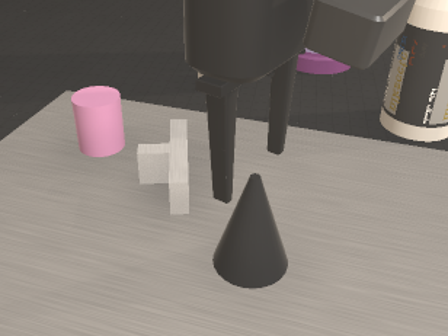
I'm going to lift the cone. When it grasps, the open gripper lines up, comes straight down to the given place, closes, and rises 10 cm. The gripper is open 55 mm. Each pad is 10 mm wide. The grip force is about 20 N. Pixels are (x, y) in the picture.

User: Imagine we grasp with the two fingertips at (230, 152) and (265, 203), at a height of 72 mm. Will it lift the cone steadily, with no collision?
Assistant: No.
